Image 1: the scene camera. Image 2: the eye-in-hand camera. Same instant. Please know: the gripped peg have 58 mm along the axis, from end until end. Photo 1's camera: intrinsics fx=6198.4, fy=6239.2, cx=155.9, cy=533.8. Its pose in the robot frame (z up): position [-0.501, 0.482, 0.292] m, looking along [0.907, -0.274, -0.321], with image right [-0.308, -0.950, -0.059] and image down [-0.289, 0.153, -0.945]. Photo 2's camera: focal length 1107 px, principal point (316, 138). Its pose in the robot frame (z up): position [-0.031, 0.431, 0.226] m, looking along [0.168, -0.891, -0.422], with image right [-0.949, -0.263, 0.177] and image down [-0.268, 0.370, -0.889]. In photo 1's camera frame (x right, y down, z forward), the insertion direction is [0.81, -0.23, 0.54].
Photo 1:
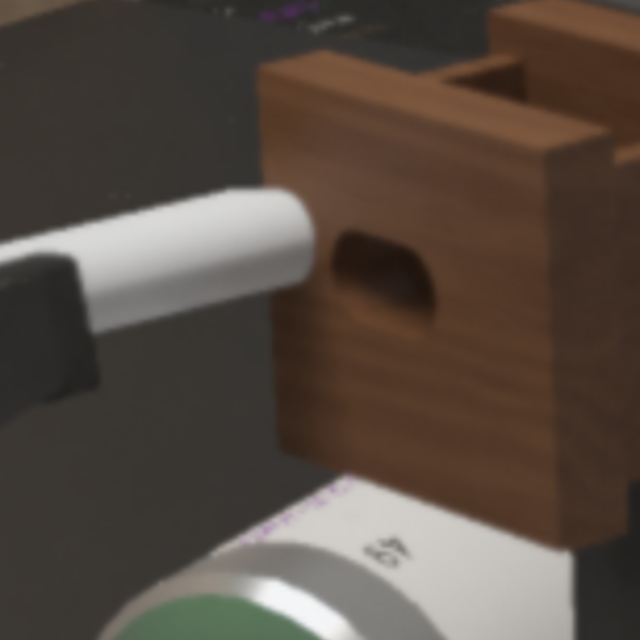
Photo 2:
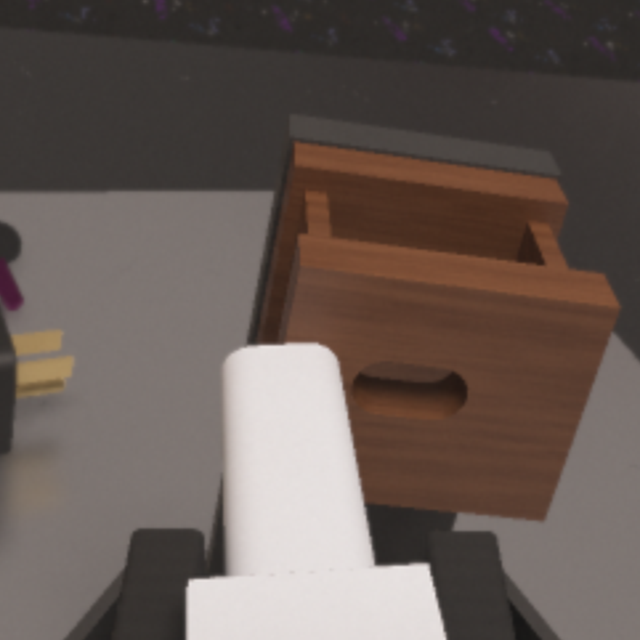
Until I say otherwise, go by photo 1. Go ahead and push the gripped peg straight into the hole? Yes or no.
No. Swing the gripped peg's tail end 3 degrees away from the camera, pivoting on its tip. Twist it 10 degrees clockwise, as seen from its tail end. Shift the gripped peg 6 mm down in the image and 15 mm toward the camera. Then guide it straight in.

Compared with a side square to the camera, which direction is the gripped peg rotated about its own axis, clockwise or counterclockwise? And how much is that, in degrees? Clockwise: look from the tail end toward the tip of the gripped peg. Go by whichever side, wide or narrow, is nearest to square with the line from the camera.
clockwise, 9 degrees
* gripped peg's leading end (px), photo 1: (261, 236)
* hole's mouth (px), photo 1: (383, 283)
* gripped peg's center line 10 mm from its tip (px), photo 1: (171, 259)
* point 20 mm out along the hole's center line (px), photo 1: (191, 335)
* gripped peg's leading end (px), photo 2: (280, 372)
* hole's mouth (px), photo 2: (409, 391)
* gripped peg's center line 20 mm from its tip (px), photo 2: (291, 488)
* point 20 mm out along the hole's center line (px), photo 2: (431, 511)
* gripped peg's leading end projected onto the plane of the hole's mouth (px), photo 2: (280, 369)
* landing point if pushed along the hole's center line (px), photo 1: (266, 235)

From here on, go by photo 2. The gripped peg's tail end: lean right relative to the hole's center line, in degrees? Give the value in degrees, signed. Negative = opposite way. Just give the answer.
+3

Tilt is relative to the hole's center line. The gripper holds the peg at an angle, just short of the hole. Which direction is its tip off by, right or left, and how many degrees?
Left, 3 degrees
